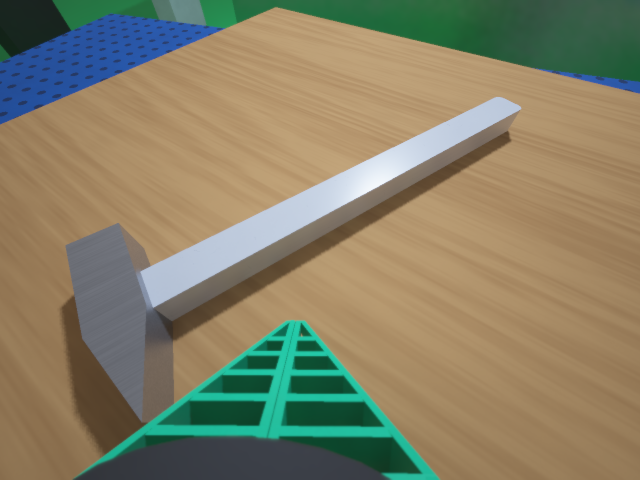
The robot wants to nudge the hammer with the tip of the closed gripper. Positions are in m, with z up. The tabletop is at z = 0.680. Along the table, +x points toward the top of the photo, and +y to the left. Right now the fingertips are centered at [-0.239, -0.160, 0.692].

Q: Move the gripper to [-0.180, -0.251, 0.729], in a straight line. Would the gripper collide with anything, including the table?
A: No
